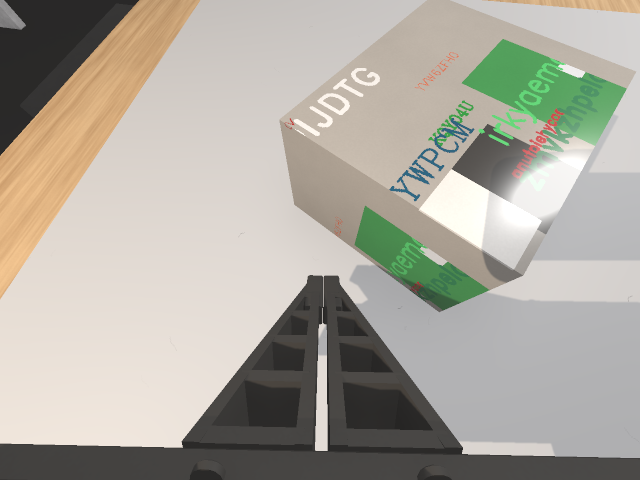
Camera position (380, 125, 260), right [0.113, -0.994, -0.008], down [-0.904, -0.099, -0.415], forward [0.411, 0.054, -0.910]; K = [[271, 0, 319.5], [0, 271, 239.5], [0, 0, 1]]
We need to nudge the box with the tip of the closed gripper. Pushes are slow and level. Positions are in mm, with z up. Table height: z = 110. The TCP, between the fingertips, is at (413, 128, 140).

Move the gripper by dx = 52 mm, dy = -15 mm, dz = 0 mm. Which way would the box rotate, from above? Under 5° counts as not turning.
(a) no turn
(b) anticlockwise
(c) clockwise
c

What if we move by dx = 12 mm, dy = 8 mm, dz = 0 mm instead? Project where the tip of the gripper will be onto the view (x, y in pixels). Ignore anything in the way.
(309, 257)

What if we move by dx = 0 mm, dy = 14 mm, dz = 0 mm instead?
(293, 280)

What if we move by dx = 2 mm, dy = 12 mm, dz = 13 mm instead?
(296, 266)

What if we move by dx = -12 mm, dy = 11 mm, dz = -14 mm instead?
(297, 312)

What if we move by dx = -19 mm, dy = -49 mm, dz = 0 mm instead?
(436, 339)
